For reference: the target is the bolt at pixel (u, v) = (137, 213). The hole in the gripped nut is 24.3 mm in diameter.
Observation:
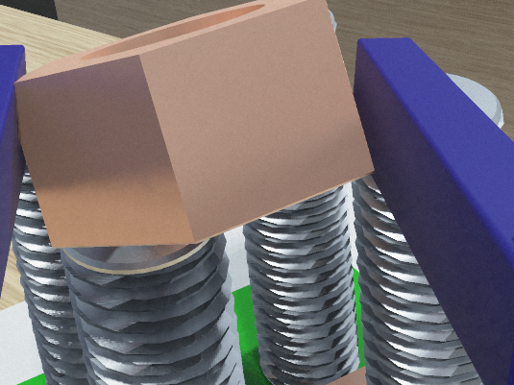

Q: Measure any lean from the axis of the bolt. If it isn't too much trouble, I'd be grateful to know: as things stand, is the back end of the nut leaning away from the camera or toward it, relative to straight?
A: Away
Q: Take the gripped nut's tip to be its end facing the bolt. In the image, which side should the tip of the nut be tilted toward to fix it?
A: Left
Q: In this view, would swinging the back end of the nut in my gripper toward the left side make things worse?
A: Yes
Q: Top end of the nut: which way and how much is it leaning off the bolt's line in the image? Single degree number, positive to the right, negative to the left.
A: -7°
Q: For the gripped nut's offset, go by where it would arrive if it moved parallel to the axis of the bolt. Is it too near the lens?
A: Yes
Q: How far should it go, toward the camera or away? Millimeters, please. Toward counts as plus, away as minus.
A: -10.6 mm
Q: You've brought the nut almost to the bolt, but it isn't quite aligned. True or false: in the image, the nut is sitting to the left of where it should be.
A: False
